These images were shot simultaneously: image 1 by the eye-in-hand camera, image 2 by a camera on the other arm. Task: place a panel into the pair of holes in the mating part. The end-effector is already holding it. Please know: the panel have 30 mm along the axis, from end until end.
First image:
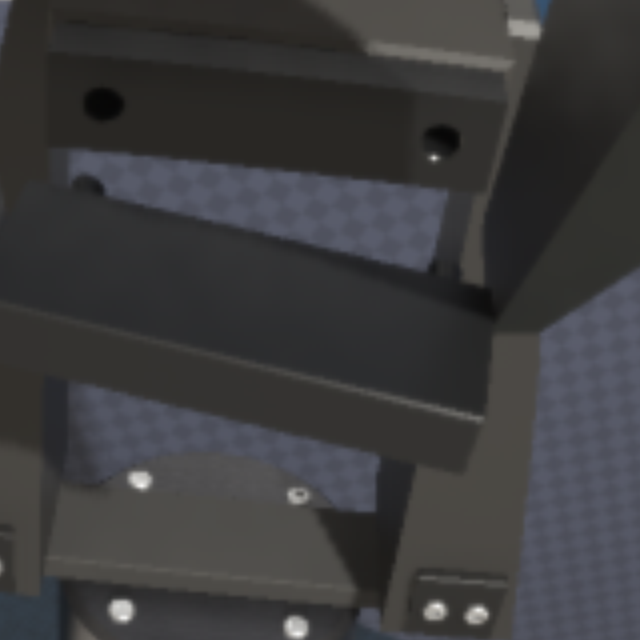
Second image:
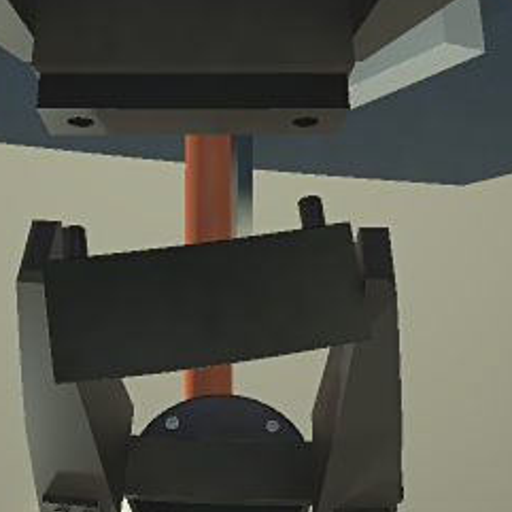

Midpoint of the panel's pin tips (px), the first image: [266, 228]
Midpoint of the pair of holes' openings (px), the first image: [273, 123]
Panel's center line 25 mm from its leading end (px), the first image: [226, 359]
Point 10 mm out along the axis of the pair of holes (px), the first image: [270, 165]
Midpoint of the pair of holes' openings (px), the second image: [193, 122]
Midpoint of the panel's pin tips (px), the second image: [192, 213]
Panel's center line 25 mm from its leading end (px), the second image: [211, 341]
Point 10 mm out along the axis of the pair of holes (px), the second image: [193, 169]
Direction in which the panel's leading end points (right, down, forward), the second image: [-0.14, -0.91, 0.38]
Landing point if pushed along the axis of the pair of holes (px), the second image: [192, 118]
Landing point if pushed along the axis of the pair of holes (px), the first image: [272, 139]

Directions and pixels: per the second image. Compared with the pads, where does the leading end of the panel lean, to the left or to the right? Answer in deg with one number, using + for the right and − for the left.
-10

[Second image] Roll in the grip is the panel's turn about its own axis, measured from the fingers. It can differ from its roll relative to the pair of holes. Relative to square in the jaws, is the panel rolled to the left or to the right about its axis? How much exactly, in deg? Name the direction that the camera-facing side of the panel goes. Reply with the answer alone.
Right, 7 degrees

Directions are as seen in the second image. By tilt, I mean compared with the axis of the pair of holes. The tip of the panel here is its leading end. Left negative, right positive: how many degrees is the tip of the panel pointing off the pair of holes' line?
-8°

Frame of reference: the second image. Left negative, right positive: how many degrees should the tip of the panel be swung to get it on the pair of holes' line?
8°

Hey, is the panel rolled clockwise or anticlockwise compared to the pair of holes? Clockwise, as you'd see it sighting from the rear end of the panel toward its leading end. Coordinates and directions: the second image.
Clockwise

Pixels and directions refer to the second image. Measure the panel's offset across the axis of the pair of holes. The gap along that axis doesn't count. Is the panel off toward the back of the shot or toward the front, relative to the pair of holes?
Toward the front

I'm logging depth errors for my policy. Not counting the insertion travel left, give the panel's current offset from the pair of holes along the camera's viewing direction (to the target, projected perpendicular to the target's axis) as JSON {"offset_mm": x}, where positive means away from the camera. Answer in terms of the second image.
{"offset_mm": -2.8}

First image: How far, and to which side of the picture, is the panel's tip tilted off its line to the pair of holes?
8° to the right

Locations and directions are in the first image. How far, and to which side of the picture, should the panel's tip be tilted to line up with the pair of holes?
8° to the left
